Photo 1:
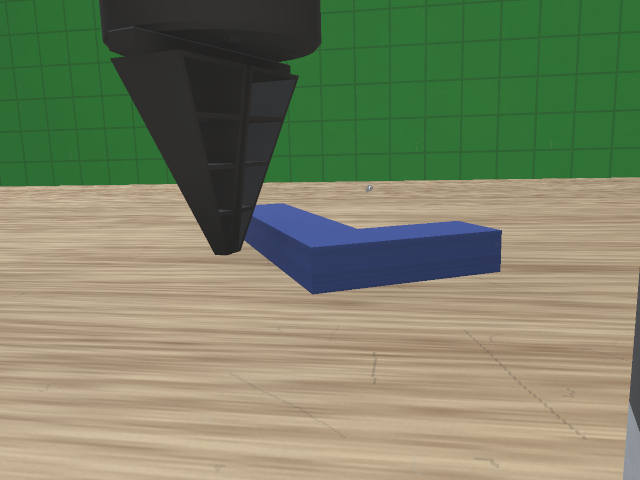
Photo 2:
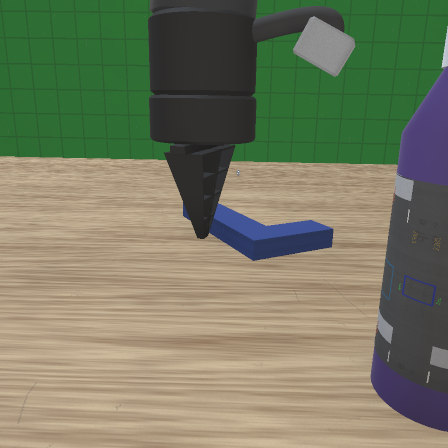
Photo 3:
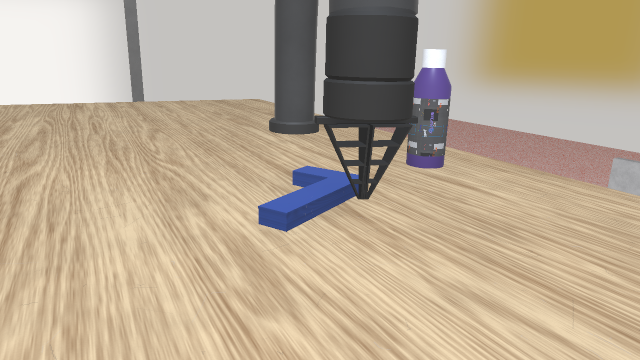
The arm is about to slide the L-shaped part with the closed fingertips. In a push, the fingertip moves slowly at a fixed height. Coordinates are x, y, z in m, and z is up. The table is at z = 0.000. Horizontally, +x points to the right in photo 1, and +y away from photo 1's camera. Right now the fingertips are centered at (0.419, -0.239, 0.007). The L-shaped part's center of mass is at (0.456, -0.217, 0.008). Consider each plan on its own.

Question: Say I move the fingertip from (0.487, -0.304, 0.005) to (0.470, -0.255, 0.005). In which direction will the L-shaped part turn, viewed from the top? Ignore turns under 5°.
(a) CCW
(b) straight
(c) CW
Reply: b

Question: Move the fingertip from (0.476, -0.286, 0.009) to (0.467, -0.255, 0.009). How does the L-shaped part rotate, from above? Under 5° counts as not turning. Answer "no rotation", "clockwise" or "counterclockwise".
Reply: no rotation

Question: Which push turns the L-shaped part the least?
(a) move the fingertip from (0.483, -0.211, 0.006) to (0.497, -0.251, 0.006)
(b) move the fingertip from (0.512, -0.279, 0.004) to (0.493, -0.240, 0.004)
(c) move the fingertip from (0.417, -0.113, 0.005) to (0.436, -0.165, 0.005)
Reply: (c)

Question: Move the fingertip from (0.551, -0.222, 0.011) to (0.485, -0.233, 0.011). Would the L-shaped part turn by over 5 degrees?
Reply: Yes.

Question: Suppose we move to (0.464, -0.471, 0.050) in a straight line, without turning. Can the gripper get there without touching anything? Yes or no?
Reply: No

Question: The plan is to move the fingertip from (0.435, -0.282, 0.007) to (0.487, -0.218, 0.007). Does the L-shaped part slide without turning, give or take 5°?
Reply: No.

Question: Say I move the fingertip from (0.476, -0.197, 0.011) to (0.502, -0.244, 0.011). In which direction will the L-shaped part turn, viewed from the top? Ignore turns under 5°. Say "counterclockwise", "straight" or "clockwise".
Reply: clockwise

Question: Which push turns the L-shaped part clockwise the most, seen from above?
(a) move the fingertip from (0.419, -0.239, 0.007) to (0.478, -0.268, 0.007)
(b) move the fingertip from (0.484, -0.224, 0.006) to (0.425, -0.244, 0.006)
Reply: (b)

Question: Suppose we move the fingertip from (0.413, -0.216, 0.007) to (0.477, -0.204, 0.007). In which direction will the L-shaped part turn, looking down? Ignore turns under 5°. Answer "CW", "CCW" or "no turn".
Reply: CW

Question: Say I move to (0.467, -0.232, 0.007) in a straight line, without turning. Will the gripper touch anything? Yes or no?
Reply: Yes

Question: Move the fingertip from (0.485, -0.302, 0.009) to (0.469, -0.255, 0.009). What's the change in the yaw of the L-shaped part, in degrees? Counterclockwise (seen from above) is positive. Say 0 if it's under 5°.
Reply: 0

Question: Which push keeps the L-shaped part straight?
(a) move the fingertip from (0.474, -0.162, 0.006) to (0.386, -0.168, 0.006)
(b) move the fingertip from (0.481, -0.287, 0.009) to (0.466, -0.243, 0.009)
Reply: (b)
